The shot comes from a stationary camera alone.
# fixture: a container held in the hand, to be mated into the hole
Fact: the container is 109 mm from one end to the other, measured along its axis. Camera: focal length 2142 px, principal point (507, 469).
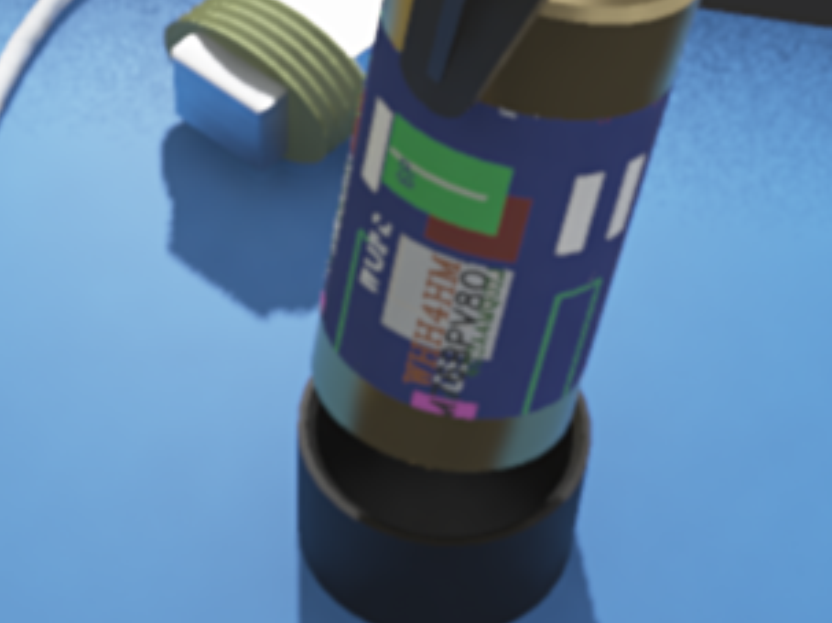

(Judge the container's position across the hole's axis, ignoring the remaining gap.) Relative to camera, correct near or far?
Far

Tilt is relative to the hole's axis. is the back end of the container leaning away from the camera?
yes

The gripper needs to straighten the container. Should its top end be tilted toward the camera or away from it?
toward

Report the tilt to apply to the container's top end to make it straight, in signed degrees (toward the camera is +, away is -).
+12°

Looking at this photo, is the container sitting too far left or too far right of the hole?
It's sitting too far left.

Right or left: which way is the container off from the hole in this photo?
It's off to the left.

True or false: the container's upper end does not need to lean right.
true

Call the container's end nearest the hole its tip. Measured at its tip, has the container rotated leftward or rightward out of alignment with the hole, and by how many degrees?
Leftward, 7°
